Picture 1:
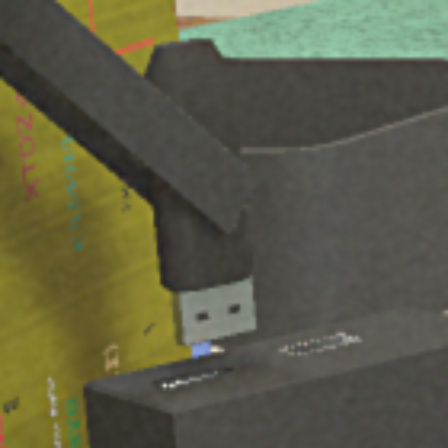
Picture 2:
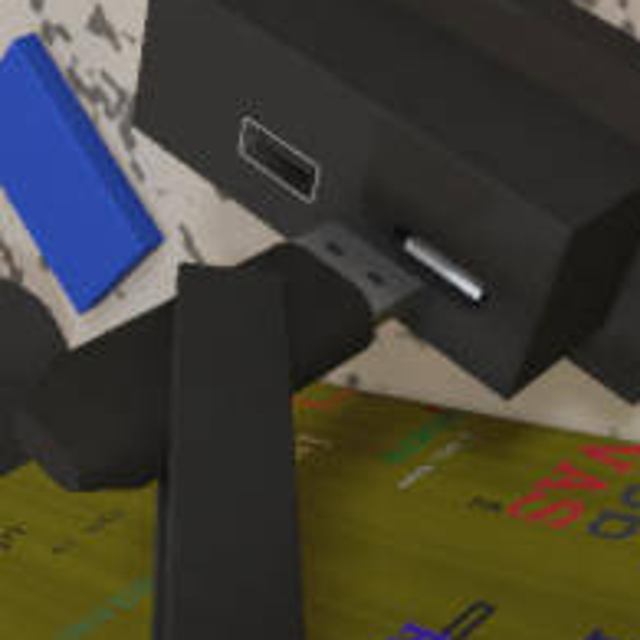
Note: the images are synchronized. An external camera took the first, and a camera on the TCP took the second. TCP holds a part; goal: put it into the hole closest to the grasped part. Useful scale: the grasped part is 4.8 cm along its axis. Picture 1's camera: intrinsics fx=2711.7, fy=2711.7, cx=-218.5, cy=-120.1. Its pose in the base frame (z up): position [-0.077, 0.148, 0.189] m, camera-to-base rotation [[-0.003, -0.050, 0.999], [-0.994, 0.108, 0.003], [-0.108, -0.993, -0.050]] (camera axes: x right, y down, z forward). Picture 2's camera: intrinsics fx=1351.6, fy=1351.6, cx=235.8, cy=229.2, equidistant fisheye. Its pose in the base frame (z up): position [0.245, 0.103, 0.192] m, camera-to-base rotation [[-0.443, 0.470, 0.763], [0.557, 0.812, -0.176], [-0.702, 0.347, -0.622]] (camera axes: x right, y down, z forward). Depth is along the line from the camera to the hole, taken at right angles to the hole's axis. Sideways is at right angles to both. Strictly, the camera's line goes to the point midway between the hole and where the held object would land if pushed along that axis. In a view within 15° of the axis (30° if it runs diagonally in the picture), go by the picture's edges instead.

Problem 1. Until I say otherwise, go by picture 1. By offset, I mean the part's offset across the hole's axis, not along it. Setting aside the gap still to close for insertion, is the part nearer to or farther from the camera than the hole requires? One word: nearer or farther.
farther

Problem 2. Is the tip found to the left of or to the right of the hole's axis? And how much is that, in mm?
Right, 4.3 mm

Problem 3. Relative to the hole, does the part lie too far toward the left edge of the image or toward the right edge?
It lies too far toward the right edge.
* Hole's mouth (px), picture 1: (190, 376)
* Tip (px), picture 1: (213, 336)
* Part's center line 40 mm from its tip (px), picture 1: (188, 92)
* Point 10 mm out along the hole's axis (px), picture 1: (183, 315)
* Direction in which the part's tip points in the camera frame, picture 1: [0.11, 0.99, 0.05]
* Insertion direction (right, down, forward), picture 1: [0.11, 0.99, 0.05]
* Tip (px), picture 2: (374, 265)
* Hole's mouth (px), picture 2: (438, 271)
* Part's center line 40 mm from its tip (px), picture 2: (110, 415)
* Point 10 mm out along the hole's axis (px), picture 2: (383, 305)
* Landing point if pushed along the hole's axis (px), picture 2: (404, 248)
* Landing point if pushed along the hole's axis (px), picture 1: (216, 369)
